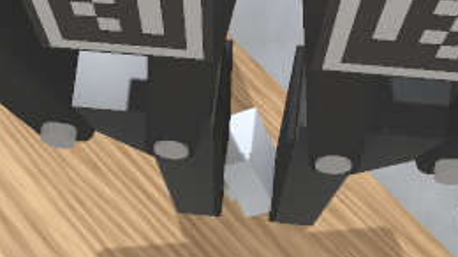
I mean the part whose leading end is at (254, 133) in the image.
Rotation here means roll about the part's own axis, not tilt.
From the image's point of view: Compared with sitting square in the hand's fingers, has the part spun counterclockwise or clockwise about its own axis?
Counterclockwise
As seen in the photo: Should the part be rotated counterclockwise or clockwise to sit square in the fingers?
Clockwise
